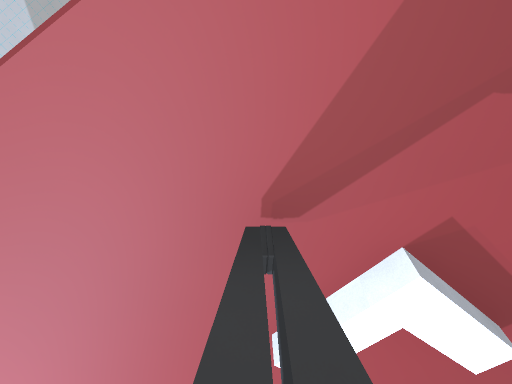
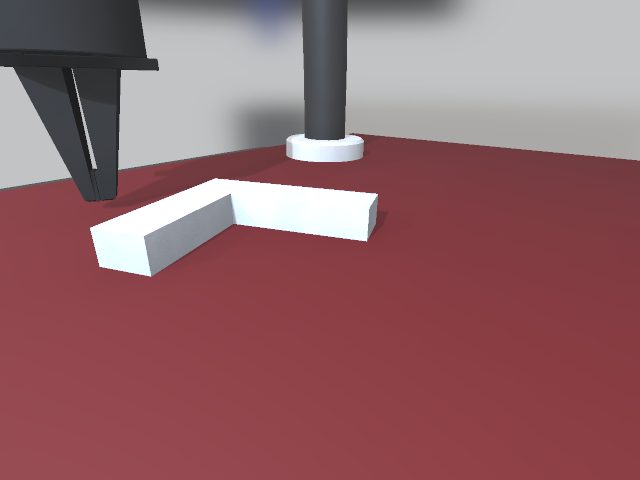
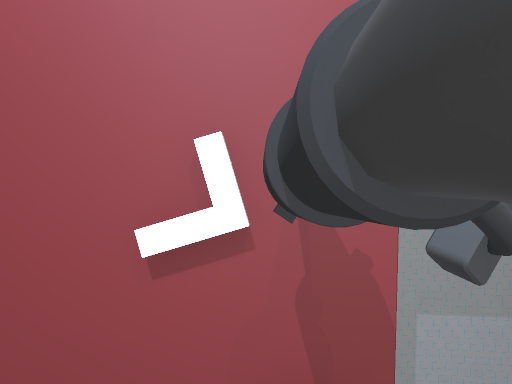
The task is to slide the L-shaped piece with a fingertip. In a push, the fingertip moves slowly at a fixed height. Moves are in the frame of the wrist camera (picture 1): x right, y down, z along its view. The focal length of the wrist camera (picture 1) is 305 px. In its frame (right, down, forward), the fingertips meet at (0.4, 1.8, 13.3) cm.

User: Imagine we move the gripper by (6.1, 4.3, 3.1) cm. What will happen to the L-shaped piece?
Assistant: It slides along with almost no turn.

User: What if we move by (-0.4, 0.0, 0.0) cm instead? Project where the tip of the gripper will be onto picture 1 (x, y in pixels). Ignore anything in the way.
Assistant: (255, 233)
